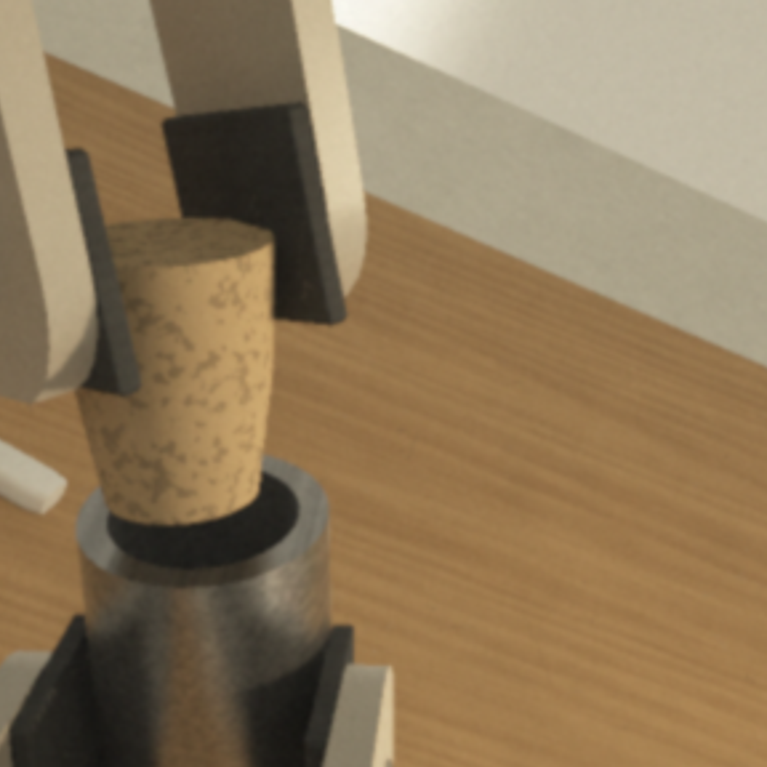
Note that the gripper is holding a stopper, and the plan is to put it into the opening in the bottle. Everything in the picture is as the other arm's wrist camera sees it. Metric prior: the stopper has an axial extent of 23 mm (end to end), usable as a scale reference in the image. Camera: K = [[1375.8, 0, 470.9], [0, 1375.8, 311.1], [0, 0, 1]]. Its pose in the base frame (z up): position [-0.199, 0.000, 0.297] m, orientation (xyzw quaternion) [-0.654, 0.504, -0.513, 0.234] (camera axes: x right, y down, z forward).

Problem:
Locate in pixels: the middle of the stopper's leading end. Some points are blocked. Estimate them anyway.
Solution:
(182, 491)
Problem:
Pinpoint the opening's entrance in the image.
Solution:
(204, 513)
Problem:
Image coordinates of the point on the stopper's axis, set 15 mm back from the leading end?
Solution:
(171, 330)
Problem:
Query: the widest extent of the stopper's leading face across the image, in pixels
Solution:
154
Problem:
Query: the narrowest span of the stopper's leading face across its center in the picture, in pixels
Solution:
60
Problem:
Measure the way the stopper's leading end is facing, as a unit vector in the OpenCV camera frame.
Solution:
[0.00, 0.96, 0.28]
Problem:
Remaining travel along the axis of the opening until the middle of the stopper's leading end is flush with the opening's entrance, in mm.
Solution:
3.8 mm
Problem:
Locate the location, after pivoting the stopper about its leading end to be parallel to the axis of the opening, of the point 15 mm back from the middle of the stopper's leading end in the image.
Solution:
(171, 339)
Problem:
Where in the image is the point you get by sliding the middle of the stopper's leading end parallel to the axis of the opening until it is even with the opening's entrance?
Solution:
(184, 527)
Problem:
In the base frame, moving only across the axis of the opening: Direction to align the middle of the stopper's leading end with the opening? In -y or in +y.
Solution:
-y
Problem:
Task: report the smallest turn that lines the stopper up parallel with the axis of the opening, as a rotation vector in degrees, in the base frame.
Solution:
[1, -8, 3]
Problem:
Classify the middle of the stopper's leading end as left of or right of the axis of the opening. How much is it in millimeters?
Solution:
1.8 mm left
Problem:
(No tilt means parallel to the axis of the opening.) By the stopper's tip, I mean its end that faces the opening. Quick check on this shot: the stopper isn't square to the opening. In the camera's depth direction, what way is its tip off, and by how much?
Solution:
Toward the camera, 9°
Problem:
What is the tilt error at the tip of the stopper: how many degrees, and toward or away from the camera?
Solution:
9° toward the camera
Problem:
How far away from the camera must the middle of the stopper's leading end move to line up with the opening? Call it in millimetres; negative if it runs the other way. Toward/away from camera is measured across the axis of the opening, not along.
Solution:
2.0
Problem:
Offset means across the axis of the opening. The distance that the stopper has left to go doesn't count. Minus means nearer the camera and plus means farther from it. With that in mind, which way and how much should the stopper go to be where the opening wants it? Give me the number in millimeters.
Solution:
+2.0 mm
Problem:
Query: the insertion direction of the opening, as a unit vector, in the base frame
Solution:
[0.00, -0.41, -0.91]
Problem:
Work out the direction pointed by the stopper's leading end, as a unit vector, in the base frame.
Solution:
[-0.15, -0.43, -0.89]
